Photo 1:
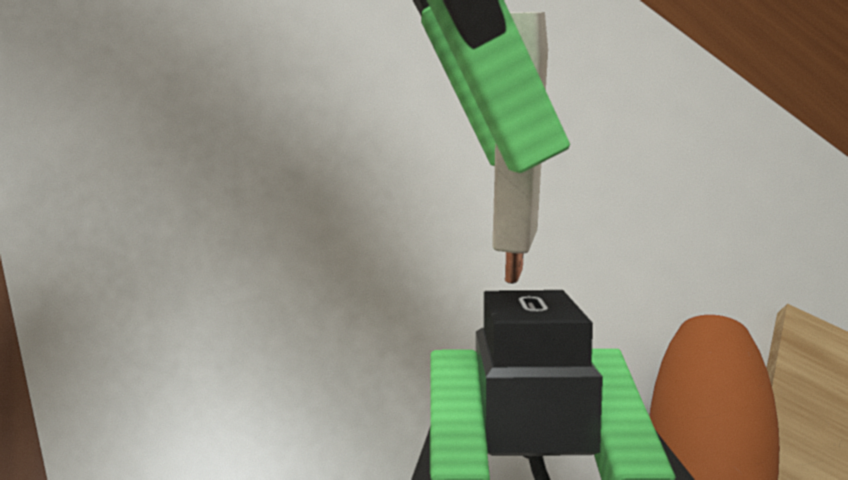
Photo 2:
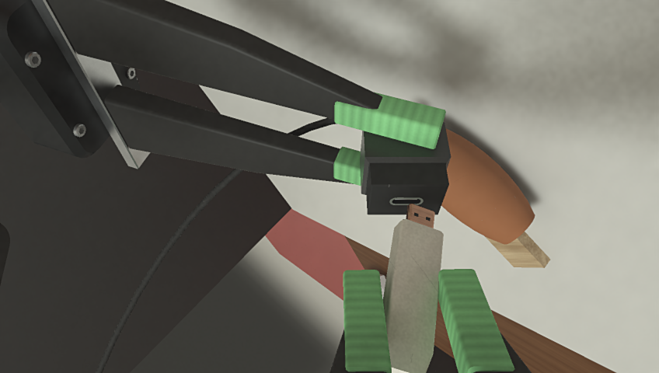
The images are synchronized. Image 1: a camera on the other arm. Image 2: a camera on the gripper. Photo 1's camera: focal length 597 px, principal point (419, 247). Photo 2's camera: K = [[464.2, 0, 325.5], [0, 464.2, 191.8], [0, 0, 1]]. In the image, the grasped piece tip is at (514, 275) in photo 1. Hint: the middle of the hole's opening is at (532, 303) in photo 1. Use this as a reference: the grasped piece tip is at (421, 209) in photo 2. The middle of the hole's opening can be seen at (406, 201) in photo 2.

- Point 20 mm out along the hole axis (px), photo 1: (534, 195)
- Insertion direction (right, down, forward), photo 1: [0.02, 0.99, 0.17]
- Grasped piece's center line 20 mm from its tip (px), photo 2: (413, 271)
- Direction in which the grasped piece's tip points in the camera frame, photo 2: [0.21, -0.81, 0.54]
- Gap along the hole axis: 4.6 mm
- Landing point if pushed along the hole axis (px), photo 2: (419, 195)
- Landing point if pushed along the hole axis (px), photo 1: (513, 299)

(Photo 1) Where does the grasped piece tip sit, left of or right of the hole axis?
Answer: Left

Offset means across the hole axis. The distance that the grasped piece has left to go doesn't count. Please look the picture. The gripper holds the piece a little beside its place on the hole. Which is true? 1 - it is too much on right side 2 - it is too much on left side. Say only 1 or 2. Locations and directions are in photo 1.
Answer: 2

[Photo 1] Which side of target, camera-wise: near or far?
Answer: Far.

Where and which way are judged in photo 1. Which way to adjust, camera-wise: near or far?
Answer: Near.

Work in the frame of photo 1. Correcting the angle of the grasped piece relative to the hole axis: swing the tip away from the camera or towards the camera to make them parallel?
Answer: Towards

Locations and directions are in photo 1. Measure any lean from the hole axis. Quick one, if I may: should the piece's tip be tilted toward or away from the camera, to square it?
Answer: Toward

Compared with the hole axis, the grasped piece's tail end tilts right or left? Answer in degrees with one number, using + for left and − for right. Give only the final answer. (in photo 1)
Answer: -2

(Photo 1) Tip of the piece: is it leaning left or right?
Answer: Left.

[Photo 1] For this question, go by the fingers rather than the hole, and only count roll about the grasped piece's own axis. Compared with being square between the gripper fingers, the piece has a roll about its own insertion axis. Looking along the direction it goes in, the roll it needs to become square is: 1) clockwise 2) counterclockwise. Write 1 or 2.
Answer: 2

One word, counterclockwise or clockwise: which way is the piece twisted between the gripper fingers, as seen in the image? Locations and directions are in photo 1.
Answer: clockwise

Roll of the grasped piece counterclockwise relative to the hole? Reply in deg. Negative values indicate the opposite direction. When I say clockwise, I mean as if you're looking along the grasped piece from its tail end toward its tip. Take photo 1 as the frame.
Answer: -17
